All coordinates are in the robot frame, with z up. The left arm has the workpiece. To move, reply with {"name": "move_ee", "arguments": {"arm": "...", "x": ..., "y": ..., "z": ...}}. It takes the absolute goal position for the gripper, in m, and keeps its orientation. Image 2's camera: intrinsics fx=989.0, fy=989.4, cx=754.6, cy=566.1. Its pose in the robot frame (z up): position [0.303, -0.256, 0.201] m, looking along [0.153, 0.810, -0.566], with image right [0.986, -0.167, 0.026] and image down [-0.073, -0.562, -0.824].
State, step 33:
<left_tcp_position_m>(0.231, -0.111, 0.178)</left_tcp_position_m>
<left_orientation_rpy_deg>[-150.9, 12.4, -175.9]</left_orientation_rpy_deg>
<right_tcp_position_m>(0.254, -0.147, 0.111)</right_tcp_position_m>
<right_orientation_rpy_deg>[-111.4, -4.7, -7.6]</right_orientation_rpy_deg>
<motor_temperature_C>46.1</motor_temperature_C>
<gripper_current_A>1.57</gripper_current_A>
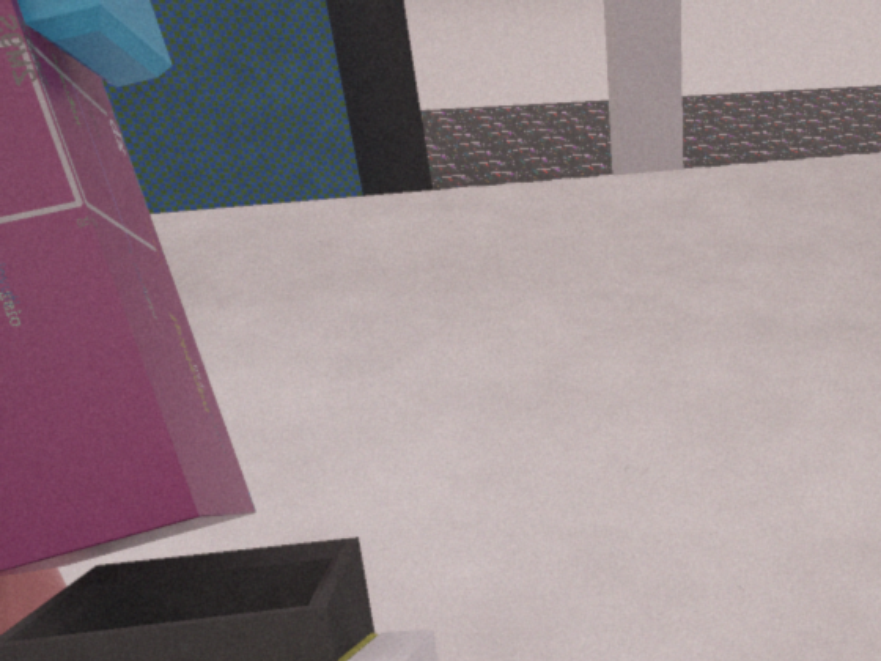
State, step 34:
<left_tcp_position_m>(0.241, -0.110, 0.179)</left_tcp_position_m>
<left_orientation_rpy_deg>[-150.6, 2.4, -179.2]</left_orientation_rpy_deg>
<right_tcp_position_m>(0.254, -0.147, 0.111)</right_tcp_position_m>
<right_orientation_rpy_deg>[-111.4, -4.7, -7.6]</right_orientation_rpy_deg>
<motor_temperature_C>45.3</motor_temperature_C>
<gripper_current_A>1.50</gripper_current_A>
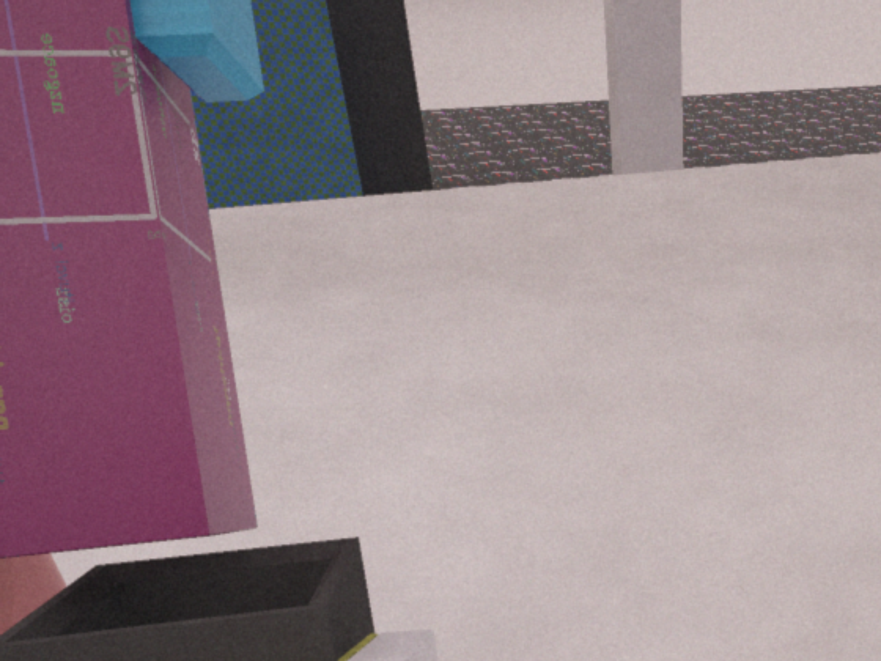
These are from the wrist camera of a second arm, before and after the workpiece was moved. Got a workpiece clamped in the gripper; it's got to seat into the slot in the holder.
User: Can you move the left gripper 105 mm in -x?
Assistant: {"name": "move_ee", "arguments": {"arm": "left", "x": 0.136, "y": -0.110, "z": 0.179}}
